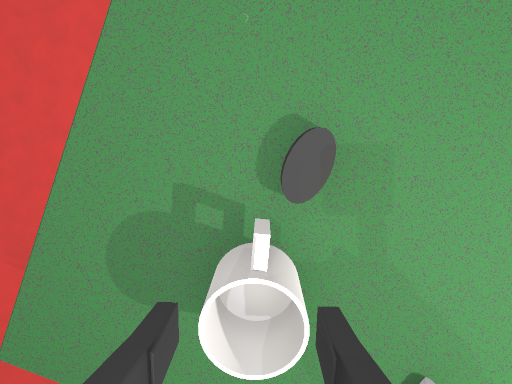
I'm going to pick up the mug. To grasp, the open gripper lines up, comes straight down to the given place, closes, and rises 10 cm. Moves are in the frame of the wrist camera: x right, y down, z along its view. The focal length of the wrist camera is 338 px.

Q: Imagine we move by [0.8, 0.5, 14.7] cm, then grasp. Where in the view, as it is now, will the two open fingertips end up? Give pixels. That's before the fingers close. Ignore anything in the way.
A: [229, 259] and [294, 260]

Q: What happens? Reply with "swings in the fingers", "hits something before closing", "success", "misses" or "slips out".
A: hits something before closing

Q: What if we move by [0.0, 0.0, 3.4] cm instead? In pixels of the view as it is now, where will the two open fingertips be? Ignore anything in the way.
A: [194, 295] and [303, 298]

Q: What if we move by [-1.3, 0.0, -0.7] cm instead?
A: [139, 330] and [285, 334]
